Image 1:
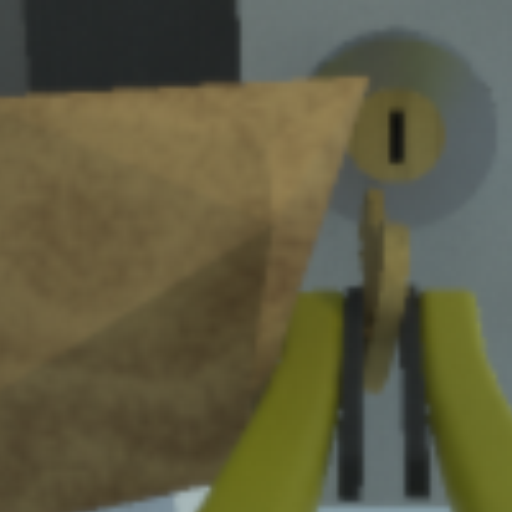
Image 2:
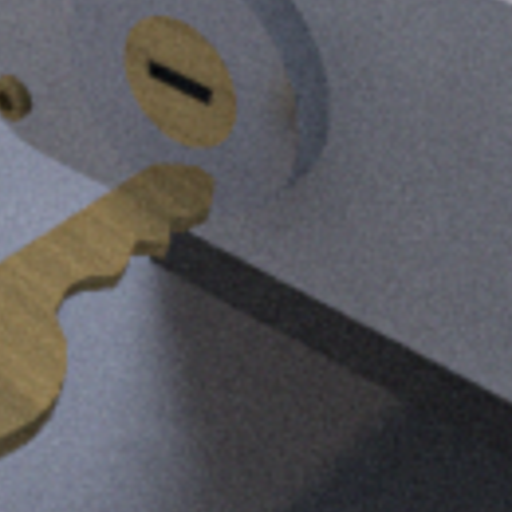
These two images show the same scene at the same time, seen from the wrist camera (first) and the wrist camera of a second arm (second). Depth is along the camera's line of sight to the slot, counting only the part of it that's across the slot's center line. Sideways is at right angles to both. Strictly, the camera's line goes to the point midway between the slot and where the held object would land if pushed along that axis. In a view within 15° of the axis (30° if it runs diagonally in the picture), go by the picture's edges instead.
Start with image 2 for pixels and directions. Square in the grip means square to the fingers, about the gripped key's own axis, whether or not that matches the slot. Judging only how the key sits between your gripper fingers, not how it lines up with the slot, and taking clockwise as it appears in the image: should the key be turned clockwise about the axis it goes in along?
No
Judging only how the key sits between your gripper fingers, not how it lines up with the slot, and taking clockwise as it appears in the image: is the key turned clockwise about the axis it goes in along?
Yes
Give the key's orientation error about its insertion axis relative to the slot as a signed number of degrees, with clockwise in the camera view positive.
12°
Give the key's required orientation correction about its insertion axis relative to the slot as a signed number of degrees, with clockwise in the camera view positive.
-12°
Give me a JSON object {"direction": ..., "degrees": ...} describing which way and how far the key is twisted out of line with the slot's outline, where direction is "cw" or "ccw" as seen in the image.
{"direction": "cw", "degrees": 12}
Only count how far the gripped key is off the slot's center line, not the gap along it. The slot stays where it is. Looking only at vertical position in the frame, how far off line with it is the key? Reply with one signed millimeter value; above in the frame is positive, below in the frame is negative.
-8.4 mm
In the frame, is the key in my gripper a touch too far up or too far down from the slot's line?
down
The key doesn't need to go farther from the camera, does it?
Yes, it does.
